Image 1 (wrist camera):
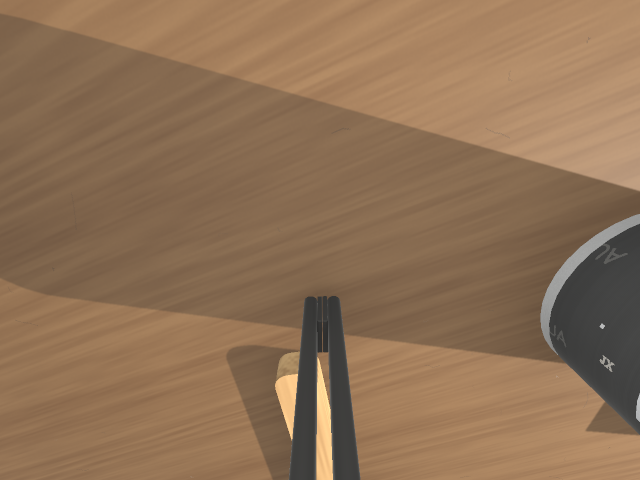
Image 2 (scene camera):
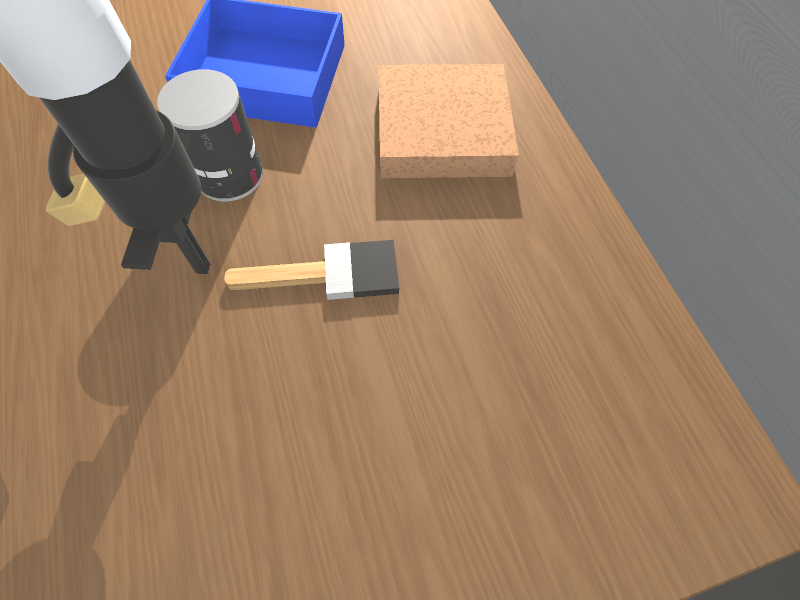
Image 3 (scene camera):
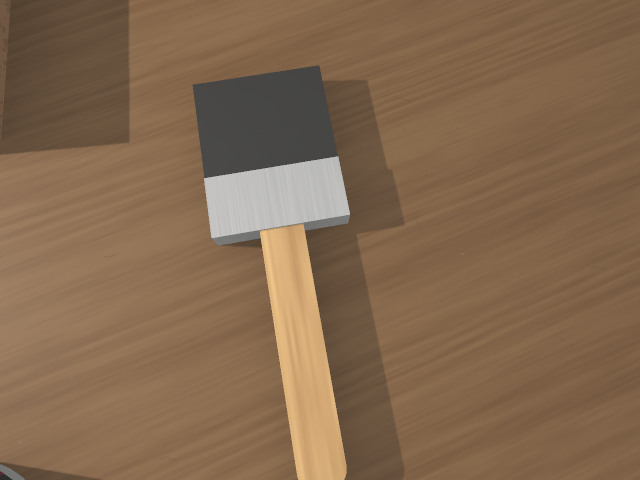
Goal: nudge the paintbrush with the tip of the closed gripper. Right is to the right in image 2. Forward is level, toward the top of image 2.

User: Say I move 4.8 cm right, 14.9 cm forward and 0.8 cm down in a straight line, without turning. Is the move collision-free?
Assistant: No.
